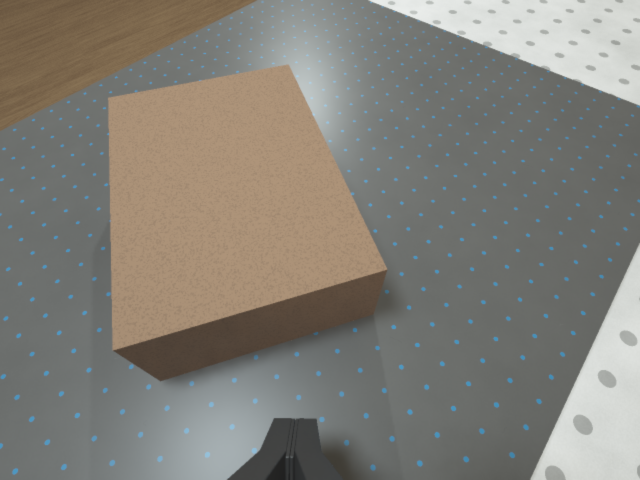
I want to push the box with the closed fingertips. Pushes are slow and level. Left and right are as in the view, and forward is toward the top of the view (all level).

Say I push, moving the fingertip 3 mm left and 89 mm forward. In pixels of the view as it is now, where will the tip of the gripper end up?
[296, 244]

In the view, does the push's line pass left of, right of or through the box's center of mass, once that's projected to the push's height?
Right of it

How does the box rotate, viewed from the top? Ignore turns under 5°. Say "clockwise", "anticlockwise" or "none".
anticlockwise

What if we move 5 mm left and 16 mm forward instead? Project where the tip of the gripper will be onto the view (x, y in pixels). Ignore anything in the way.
[284, 396]

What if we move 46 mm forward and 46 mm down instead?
[302, 354]

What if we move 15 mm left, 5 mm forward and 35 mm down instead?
[268, 437]

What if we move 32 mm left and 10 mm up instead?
[203, 439]

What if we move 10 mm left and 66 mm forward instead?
[280, 284]

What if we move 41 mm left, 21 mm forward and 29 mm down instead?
[214, 398]

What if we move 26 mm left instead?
[225, 442]

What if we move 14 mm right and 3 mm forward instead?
[332, 433]
